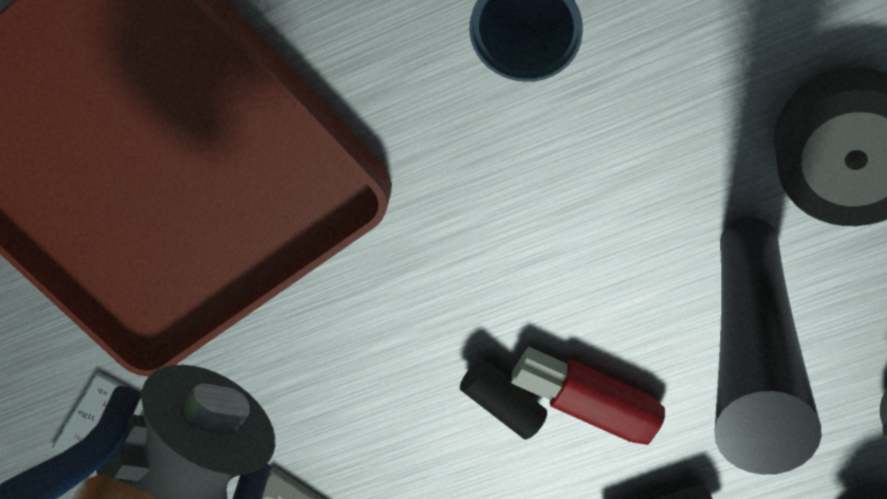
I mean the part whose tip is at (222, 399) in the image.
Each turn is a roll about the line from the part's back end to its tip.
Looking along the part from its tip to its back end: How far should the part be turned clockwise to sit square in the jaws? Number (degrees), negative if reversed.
28
